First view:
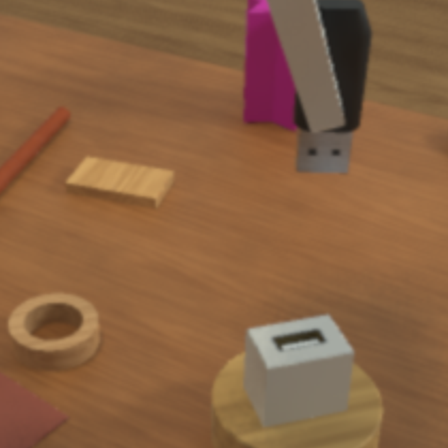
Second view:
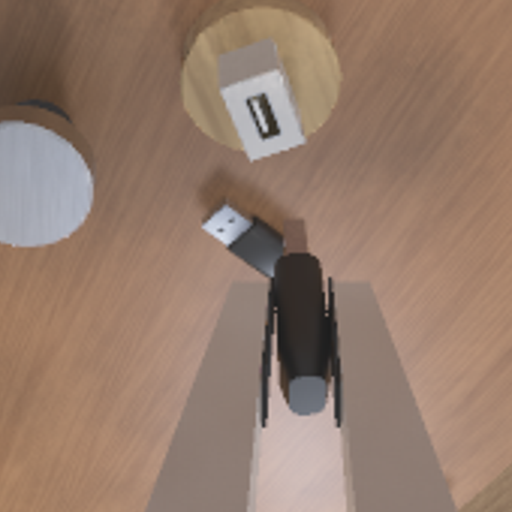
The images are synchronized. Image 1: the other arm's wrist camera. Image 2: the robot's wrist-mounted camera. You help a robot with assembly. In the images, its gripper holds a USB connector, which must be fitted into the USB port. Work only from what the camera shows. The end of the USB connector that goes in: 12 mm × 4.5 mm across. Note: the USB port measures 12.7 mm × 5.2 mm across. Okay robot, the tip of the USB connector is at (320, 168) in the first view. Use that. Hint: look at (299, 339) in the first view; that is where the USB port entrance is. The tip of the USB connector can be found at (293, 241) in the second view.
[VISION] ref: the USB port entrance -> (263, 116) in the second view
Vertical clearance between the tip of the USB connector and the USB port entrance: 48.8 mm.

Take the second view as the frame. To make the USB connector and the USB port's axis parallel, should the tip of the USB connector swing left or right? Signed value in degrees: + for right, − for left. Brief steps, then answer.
Tip at (293, 241)
30 mm back along its center line: (303, 348)
If it were straight, that would be at (310, 346)
The difference has a component of 7.4 px left
At about 5.7 px/mm, that's 7.4 / 5.7 = 1.3 mm
Its back end leans asin(1.3 / 30) = 2° that way, so its tip points right
=> -2
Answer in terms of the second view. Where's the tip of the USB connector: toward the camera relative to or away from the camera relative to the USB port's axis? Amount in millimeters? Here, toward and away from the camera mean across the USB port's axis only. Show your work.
The second view: tip at (293, 241), USB port at (263, 116)
The first view: tip at (320, 168), USB port at (299, 339)
Let g be the gap along the axis, d the offset away from the second view's camera, and s the offset to the right in the second view
s ≈ 2.7 mm
In the second view it looks 25.9 mm out along the axis: 0.49 g + 0.87 d - 0.01 s = 25.9
In the first view it looks 39.6 mm out along the axis: 0.77 g + 0.15 d + 0.62 s = 39.6
Solving: g = 48.8 mm, d = 2.3 mm
=> away, 2.3 mm
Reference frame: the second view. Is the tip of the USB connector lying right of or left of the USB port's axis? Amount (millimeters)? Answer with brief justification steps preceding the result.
Tip at (293, 241), USB port at (263, 116)
Gap along the axis ≈ 48.8 mm
Pushed straight in, it lands at (275, 123)
Its miss has a component of 10.5 px right
Scale that way ≈ 3.93 px/mm
Offset = 10.5 / 3.93 = 2.7 mm
=> right, 2.7 mm
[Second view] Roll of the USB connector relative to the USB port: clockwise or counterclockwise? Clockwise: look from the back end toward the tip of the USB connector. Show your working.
Across its tip, its midline runs from (282, 241) to (304, 240)
Matched to the USB port, that would run from (283, 244) to (304, 238)
So it's rolled about 17° clockwise
=> clockwise
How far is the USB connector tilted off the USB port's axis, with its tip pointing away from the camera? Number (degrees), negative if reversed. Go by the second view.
0
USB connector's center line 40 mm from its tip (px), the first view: (339, 6)
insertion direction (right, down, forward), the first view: [0.01, 0.87, 0.50]
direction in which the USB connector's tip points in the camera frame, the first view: [0.00, 0.84, 0.54]
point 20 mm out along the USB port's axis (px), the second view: (269, 158)
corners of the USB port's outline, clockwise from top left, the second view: (245, 99), (265, 92), (281, 133), (262, 140)
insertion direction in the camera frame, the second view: [-0.10, -0.62, 0.78]
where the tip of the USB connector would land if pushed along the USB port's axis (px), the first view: (306, 332)
